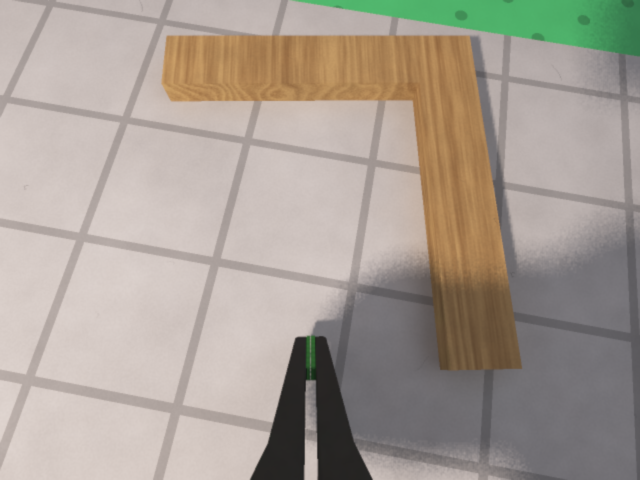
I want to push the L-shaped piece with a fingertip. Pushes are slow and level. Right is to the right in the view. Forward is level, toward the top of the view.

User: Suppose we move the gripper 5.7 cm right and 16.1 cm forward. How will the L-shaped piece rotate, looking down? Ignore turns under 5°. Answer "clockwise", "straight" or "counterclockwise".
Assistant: straight
